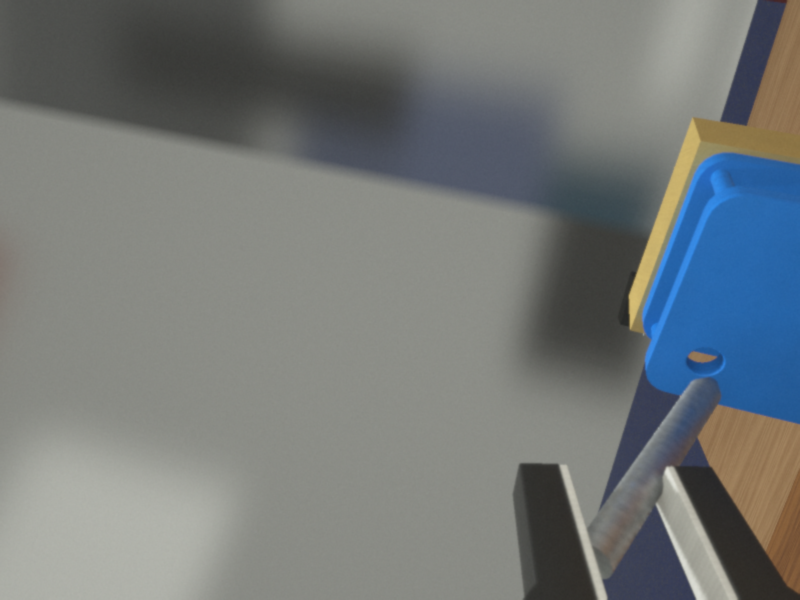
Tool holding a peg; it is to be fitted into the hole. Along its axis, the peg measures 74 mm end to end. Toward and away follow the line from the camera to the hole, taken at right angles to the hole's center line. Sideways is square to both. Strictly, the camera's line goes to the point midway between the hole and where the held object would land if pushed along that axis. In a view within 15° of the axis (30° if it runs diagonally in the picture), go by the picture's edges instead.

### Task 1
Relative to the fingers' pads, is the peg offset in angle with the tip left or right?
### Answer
right
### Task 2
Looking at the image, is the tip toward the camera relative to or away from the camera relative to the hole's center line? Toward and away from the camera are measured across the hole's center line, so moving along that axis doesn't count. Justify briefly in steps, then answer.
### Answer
Tip at (710, 383), hole at (705, 362)
Gap along the axis ≈ 4.5 mm
Pushed straight in, it lands at (708, 373)
Its miss has a component of 11.8 px away from the camera
Scale that way ≈ 2.82 px/mm
Offset = 11.8 / 2.82 = 4.2 mm
Answer: away
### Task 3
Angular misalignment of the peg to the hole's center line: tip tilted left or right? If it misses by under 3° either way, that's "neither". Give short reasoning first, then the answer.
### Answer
Tip at (710, 383)
50 mm back along its center line: (639, 489)
If it were straight, that would be at (738, 531)
The difference has a component of 90.1 px left
At about 4.89 px/mm, that's 90.1 / 4.89 = 18.4 mm
Its rear end leans asin(18.4 / 50) = 22° that way, so its tip points right
Answer: right
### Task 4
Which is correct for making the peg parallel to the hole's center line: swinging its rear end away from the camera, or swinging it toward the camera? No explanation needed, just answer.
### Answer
away
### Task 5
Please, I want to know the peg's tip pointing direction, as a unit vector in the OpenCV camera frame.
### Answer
[0.64, -0.40, 0.66]
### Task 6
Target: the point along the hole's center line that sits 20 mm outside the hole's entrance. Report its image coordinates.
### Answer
(714, 409)
